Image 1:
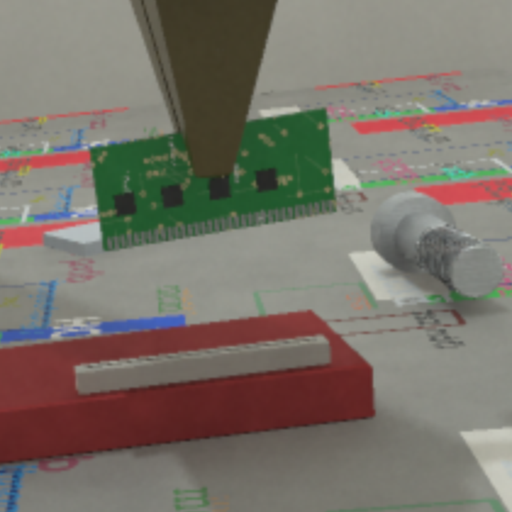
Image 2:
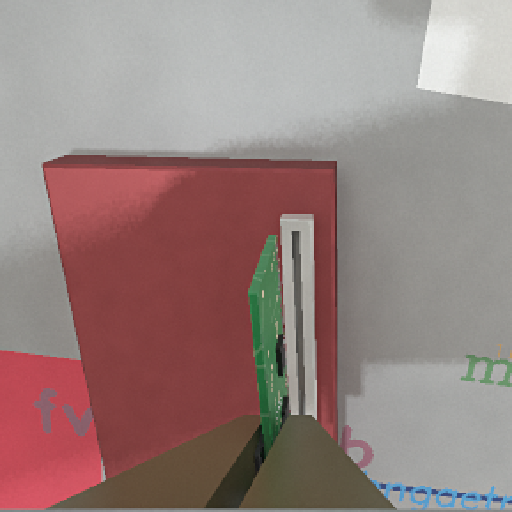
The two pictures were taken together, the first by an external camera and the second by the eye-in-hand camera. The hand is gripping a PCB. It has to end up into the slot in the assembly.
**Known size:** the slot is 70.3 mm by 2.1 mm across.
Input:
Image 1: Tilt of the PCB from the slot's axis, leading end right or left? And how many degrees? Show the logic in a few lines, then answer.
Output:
Leading end at (220, 231)
10 mm back along its center line: (216, 198)
If it were straight, that would be at (217, 198)
The difference has a component of 1.3 px left
At about 3.45 px/mm, that's 1.3 / 3.45 = 0.4 mm
Its back end leans asin(0.4 / 10) = 2° that way, so its leading end points right
So: 2 deg right
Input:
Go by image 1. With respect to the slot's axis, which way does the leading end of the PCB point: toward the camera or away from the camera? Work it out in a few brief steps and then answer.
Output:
If it were straight, the PCB would be seen about 79° from end-on
It's seen about 77° from end-on
Its back end leans 79 - 77 = 2° toward the camera, so its leading end points away from the camera
So: Away
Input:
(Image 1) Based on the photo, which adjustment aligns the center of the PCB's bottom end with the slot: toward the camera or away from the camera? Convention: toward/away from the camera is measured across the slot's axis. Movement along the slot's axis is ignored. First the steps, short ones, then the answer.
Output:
Image 1: leading end at (220, 231), slot at (200, 353)
Image 2: leading end at (285, 389), slot at (300, 358)
Let g be the gap along the axis, d the offset away from image 1's camera, and s the offset to the right in image 1
s ≈ 8.6 mm
In image 1 it looks 35.3 mm out along the axis: 0.96 g + 0.26 d = 35.3
In image 2 it looks -1.8 mm across the axis (right is positive): -1.0 d - 0.06 s = -1.8
Solving: g = 36.4 mm, d = 1.3 mm
So: Toward
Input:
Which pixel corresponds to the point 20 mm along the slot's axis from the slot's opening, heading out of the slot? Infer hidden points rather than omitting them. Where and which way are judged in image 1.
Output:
(195, 288)
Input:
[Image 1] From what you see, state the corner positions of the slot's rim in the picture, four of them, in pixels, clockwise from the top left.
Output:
(87, 366), (312, 338), (314, 340), (88, 368)
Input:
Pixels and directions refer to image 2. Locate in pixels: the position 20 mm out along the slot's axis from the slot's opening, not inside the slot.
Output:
(293, 391)
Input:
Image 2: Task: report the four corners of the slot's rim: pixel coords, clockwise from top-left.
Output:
(291, 234), (300, 234), (307, 461), (300, 461)
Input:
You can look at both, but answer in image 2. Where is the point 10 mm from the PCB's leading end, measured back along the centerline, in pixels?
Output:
(281, 413)
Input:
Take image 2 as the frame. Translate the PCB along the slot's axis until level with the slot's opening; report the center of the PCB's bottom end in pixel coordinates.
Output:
(299, 328)
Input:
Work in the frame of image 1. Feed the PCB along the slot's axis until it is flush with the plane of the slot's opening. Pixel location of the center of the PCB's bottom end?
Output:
(229, 349)
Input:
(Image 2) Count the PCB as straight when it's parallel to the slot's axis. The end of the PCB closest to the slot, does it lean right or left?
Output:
It leans left.
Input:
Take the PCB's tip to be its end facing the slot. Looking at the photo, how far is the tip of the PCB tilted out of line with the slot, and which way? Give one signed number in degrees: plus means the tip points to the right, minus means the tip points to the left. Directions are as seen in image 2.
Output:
-2°
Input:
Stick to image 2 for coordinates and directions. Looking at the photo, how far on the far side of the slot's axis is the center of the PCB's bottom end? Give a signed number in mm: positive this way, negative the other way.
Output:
-8.5
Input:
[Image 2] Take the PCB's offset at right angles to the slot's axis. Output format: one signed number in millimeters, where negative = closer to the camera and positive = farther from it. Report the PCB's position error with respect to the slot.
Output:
-8.5
